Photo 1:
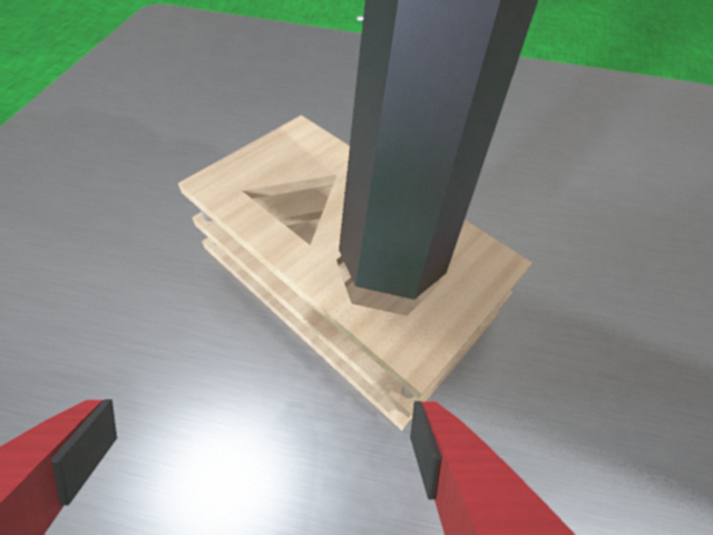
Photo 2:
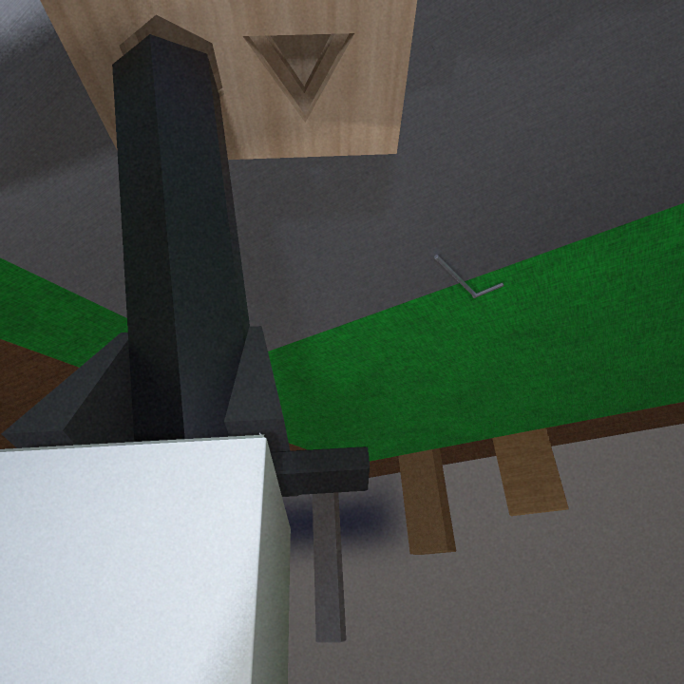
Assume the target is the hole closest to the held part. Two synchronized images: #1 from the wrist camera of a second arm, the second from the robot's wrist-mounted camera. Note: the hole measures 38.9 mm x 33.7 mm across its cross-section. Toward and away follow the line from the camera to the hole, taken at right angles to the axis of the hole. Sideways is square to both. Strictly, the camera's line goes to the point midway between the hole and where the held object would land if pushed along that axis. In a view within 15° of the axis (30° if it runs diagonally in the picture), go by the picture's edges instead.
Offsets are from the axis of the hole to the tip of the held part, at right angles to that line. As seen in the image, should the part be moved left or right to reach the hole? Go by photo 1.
Left
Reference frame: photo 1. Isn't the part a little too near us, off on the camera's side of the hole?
Yes
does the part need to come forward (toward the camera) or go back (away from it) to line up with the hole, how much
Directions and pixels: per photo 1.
back, 1.0 mm
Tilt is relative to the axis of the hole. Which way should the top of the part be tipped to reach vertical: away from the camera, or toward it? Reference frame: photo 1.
toward
